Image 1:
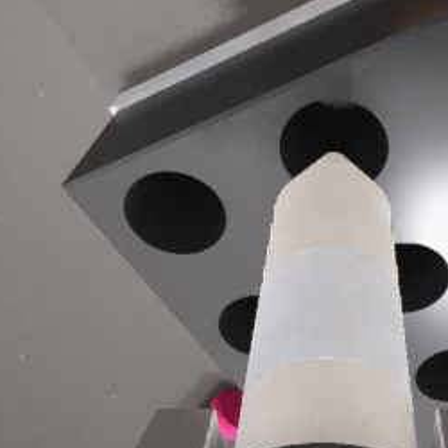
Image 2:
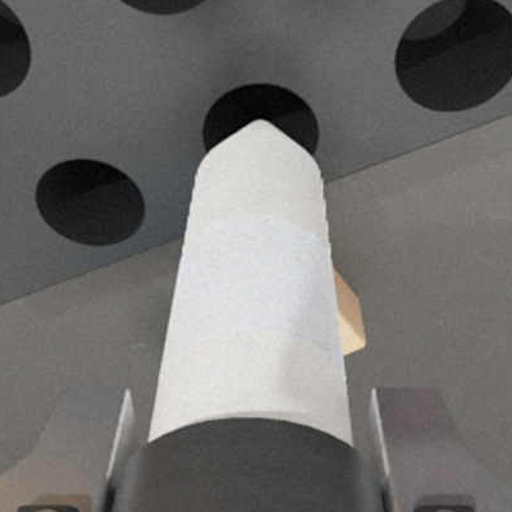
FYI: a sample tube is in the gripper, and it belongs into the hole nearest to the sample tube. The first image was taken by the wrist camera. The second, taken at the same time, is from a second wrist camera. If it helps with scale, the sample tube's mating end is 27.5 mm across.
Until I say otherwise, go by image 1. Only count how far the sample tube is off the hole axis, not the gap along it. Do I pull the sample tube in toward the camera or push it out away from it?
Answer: Pull it in toward the camera, 2.6 mm.
